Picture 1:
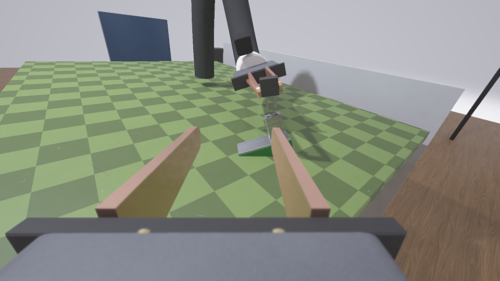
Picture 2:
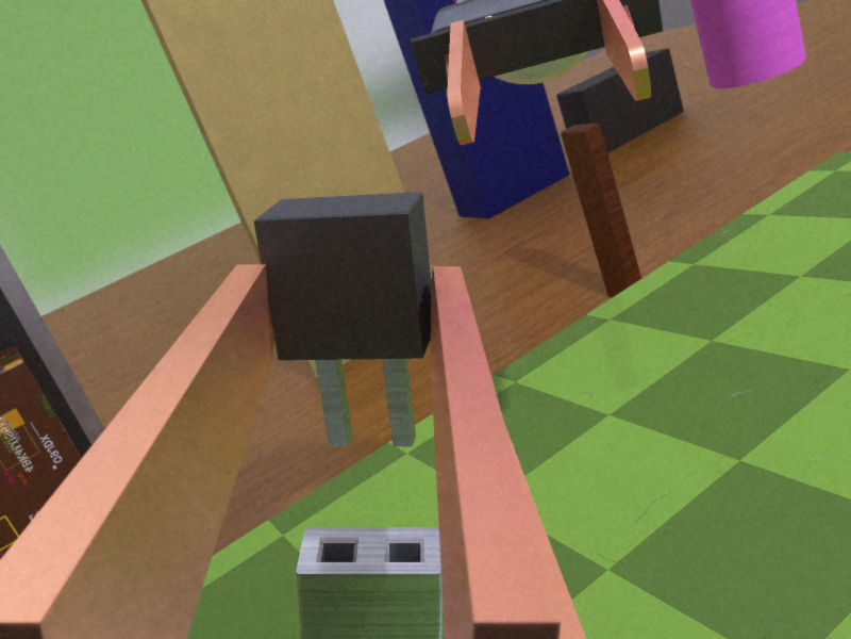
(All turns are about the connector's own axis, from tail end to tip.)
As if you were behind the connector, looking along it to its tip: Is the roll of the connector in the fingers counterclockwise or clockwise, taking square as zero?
Clockwise

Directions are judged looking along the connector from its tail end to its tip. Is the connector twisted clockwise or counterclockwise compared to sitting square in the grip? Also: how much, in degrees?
Clockwise, 11°

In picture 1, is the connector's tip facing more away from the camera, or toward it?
Away

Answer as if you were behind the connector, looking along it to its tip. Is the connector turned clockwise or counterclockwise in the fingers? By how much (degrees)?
Clockwise, 11°

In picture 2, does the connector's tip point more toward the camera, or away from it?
Away

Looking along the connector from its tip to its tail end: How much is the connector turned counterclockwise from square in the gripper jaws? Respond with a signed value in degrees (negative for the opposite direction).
11
